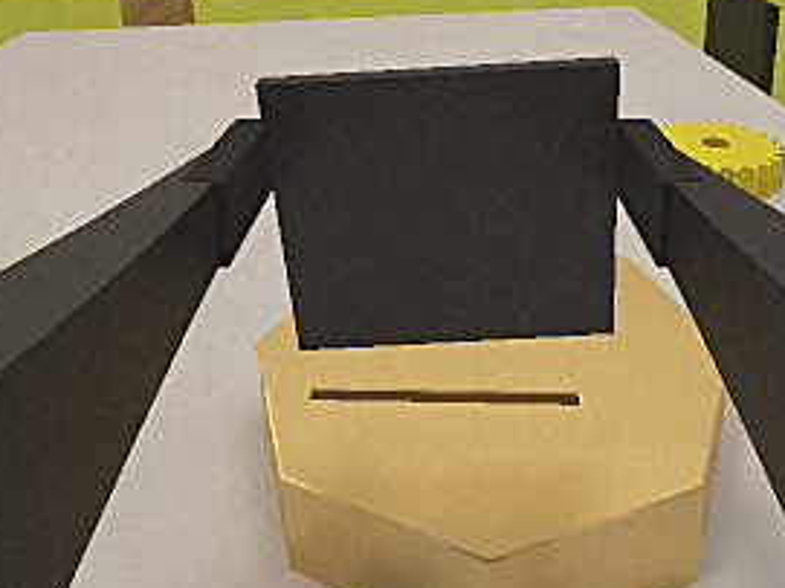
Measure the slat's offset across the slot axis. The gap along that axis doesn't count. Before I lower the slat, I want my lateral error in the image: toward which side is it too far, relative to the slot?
The right.
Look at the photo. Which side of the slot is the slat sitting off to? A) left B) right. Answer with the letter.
B
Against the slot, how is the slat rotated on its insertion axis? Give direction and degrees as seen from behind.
Anticlockwise 3°
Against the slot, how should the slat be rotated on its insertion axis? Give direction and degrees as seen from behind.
Clockwise 3°
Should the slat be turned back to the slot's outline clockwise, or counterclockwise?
clockwise
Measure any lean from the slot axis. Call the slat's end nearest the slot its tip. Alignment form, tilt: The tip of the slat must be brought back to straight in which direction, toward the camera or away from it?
The tip must be brought back 5° toward the camera.
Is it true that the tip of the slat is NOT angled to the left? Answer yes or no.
yes
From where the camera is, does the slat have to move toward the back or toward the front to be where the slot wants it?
back
